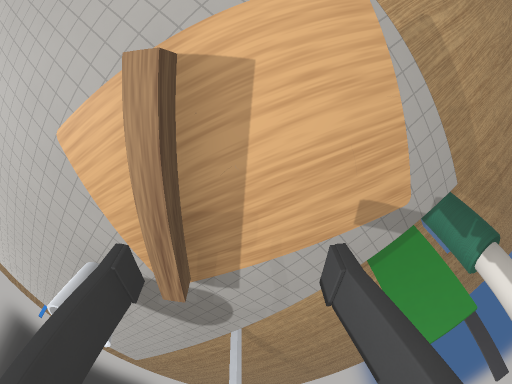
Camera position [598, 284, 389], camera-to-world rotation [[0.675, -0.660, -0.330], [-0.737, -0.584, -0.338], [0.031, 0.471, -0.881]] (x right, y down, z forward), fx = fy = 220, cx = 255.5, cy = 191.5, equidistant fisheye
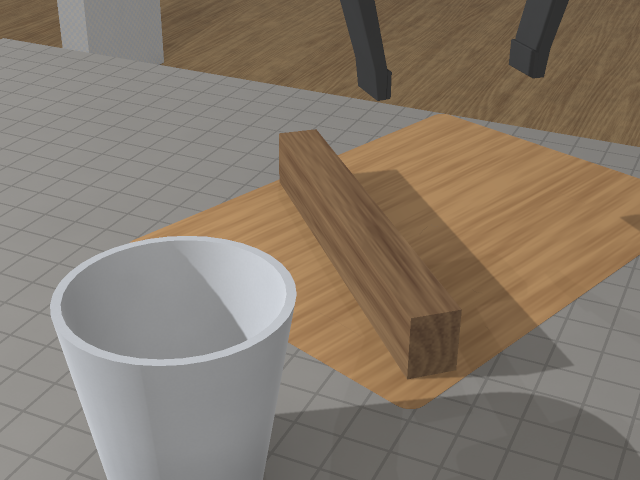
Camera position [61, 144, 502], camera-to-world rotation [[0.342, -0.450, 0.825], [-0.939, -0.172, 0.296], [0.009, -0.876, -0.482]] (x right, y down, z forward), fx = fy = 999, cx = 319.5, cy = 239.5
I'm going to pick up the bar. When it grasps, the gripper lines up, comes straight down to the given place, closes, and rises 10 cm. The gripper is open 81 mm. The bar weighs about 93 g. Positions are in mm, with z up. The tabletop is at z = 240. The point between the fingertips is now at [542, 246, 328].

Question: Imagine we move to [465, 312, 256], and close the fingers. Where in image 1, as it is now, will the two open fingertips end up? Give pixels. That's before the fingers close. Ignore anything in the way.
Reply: [80, 203] and [156, 203]

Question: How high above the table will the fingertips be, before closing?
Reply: 16 mm

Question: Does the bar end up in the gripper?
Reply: No

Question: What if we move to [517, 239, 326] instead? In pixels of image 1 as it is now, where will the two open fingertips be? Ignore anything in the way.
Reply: [134, 288] and [290, 294]

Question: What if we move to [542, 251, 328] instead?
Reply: [128, 257] and [317, 259]
